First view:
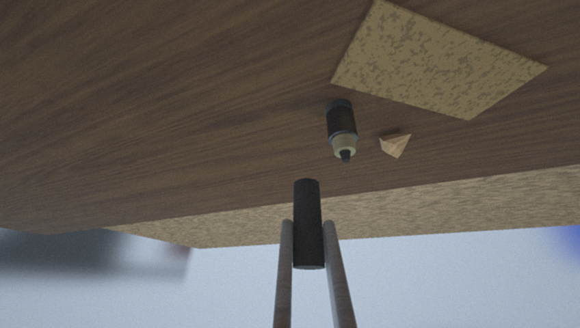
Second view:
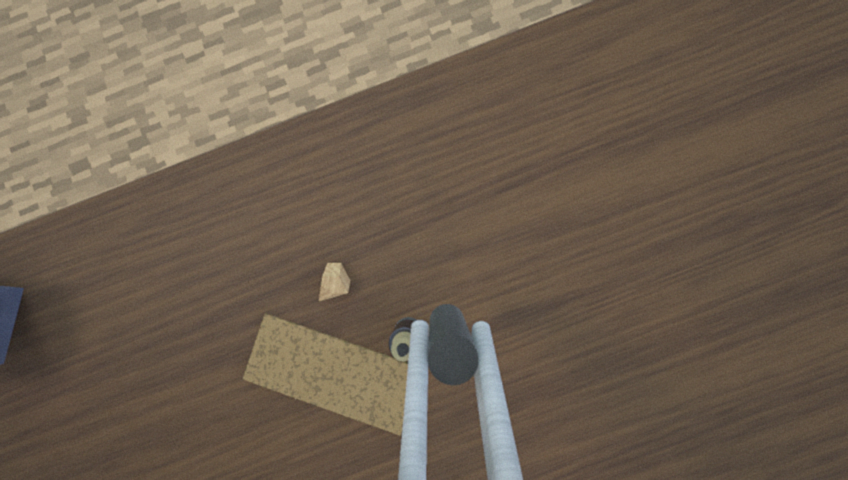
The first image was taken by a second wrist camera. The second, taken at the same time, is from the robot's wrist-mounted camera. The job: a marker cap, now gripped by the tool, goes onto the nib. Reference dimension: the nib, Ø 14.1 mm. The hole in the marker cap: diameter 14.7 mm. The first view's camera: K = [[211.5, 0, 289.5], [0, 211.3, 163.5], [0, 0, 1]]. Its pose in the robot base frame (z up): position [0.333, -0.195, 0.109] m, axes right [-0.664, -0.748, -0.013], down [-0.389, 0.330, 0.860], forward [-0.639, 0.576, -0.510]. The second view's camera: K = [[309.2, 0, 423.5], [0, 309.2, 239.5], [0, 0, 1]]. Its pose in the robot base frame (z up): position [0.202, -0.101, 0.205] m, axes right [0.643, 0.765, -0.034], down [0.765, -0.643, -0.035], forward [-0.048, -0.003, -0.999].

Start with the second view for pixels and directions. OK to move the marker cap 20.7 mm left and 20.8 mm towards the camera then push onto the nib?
No. That move goes the wrong way. Swing the marker cap's rear end 2° towards the camera, pivoting on its leading end. Move the marker cap 20.7 mm left and 20.8 mm away from the camera. Then guide it straight on.

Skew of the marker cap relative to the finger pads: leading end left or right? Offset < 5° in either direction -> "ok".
ok
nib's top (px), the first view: [346, 160]
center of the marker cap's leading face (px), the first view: [306, 184]
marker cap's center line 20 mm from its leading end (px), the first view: [307, 213]
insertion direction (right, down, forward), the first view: [0.01, -0.86, 0.51]
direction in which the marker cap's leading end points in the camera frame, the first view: [0.02, -0.84, 0.54]
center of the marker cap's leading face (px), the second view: [446, 321]
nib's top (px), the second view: [401, 353]
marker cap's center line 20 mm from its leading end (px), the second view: [448, 333]
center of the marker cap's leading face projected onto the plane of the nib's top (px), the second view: [446, 318]
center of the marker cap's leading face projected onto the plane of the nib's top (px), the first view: [306, 175]
